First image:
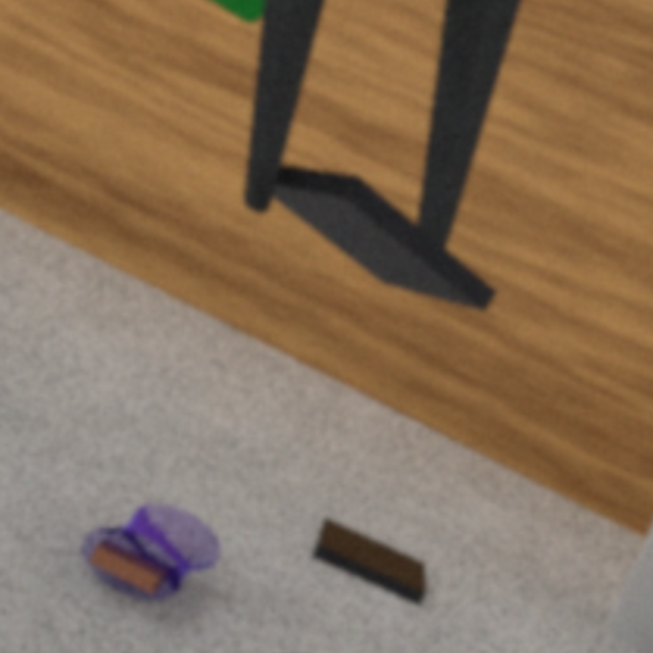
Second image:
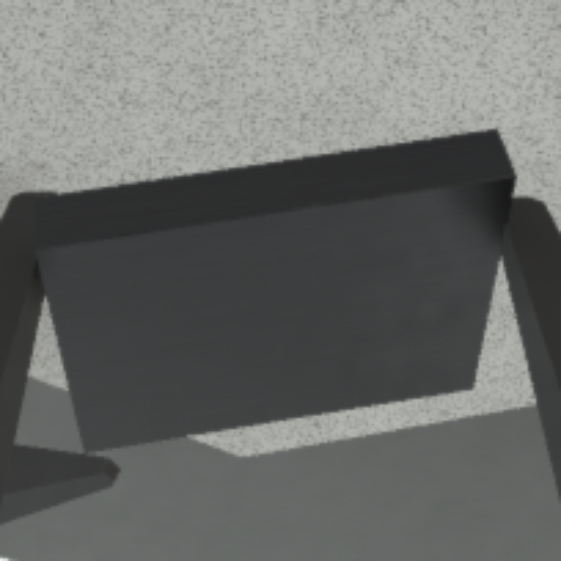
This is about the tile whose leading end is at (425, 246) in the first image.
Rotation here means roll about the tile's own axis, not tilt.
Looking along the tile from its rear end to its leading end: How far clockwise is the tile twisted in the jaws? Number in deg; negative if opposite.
-10

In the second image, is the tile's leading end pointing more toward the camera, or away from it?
away

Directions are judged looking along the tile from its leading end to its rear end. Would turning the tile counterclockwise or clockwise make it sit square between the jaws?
counterclockwise
